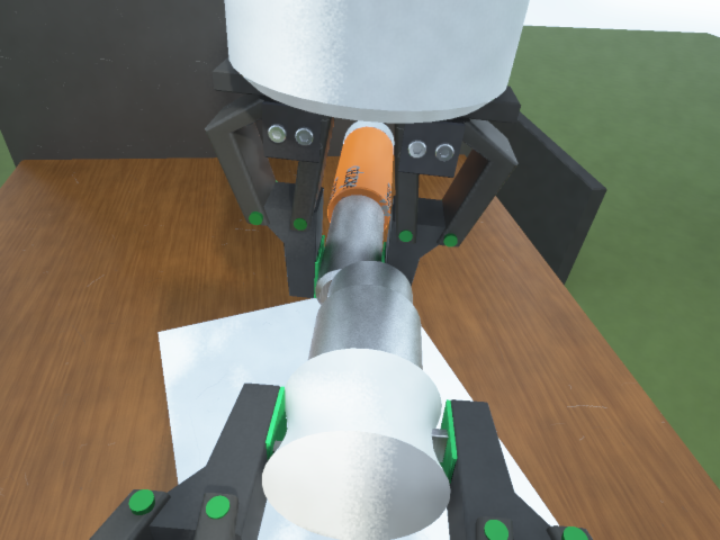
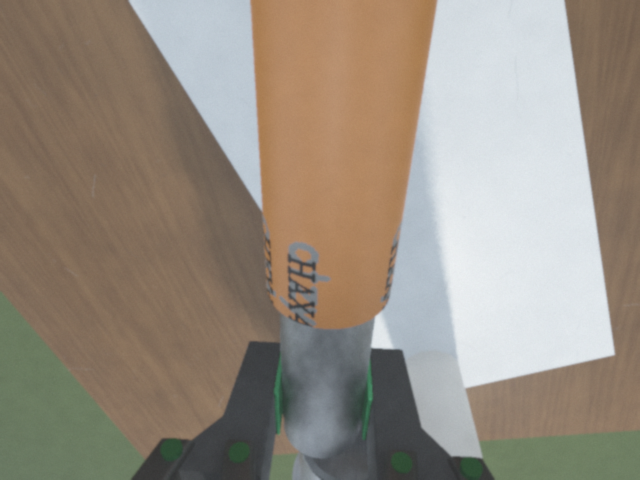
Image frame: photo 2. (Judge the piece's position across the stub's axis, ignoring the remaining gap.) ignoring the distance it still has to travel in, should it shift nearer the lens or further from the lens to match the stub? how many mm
further from the lens, 3.2 mm
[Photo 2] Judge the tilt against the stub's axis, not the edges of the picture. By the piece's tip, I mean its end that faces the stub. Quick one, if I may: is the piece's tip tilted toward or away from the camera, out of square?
Away
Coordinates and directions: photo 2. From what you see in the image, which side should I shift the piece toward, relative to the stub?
The left
